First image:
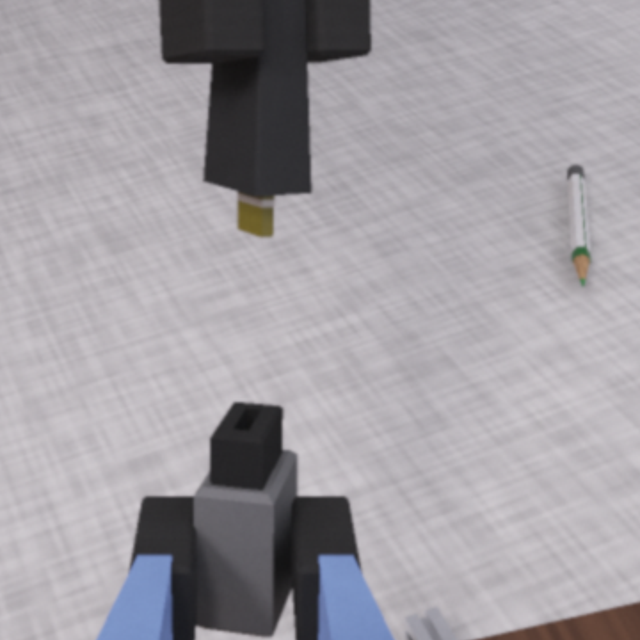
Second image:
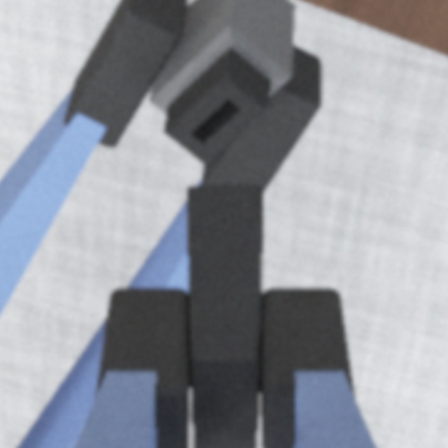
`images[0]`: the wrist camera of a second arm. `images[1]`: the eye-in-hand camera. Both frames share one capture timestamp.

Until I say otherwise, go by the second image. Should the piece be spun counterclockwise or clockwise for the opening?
Clockwise
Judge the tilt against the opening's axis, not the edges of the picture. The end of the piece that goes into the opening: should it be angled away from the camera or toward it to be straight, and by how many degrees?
Toward the camera, 4°
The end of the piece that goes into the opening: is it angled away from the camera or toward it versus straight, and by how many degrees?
Away from the camera, 4°
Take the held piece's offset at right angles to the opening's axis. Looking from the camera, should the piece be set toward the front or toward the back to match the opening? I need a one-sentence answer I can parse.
It should be set toward the back.
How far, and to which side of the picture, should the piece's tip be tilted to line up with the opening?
3° to the right
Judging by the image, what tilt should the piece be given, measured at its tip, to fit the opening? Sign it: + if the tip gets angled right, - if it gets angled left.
3°
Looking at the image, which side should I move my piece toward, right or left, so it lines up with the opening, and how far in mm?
Left, 2.0 mm
